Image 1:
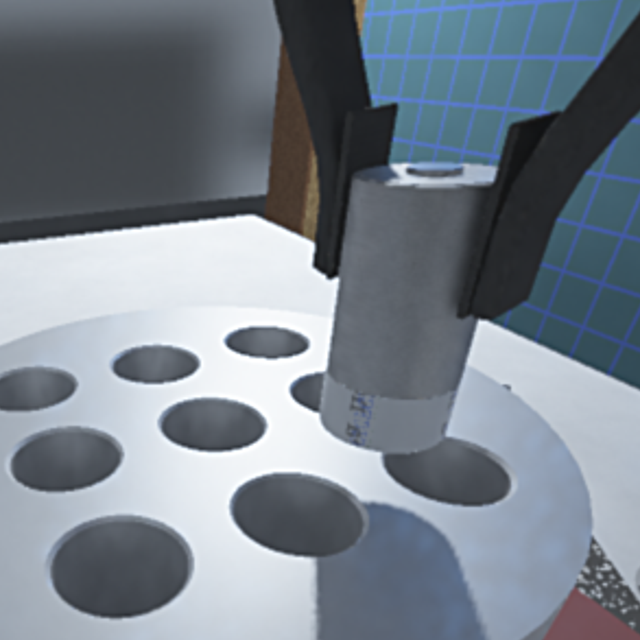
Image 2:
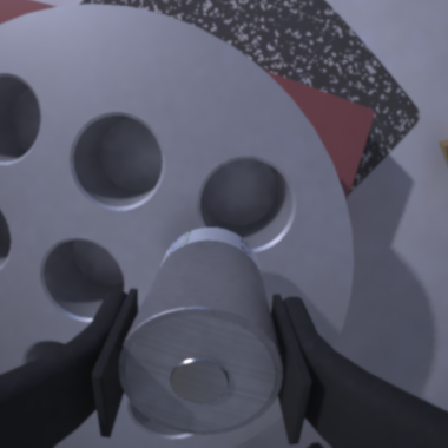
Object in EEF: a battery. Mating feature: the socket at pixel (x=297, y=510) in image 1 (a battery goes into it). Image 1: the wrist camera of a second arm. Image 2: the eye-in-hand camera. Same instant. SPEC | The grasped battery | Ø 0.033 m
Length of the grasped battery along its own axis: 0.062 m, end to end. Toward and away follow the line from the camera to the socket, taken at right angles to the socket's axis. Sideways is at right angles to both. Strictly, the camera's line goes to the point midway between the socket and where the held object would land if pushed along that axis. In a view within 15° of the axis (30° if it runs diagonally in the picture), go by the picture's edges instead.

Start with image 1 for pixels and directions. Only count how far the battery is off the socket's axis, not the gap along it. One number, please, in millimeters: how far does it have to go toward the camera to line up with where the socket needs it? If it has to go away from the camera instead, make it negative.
+24 mm
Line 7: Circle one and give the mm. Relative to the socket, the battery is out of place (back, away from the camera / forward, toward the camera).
Back, away from the camera, 24 mm
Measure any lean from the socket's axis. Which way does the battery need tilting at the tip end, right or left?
Left
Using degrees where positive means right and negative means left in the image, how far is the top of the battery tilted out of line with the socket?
-1.6°
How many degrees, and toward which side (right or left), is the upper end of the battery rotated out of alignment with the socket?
1.6° to the left
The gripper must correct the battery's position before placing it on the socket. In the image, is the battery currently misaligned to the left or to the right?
To the right
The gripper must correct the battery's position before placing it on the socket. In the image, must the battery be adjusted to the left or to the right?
To the left
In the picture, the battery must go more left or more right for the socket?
More left
